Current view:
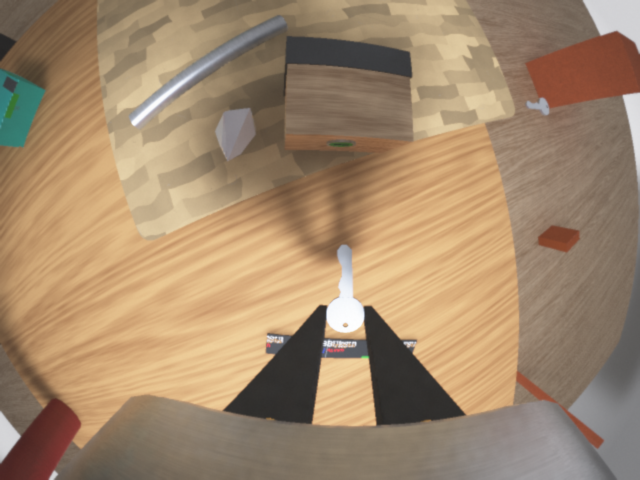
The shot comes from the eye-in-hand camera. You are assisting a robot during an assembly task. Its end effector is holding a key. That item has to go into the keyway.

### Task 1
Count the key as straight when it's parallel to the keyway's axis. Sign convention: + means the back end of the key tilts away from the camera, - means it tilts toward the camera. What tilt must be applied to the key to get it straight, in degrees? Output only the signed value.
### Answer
+8
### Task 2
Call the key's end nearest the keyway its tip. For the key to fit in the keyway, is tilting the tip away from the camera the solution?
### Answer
No
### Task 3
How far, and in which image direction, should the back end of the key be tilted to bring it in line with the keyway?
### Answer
2° to the left
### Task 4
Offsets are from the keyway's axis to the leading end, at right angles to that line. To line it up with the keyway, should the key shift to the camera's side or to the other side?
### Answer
the other side
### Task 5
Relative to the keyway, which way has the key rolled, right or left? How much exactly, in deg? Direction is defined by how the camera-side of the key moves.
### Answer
Can't tell exactly from this view: somewhere between 31 degrees left and 1 degree right. A closer look or another angle would help.
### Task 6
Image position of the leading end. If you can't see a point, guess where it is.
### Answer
(344, 244)
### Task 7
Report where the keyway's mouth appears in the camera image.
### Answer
(341, 144)
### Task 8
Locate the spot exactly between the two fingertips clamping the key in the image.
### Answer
(345, 310)
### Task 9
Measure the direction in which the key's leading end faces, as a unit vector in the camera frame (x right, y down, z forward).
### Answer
[-0.03, -1.00, -0.03]
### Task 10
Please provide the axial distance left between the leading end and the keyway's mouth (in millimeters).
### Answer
59.1
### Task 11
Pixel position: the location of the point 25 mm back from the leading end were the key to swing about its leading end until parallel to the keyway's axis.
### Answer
(343, 285)
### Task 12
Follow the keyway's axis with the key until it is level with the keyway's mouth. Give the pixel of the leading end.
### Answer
(344, 140)
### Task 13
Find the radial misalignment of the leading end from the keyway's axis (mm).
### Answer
12.3
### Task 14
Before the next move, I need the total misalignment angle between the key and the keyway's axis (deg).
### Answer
8
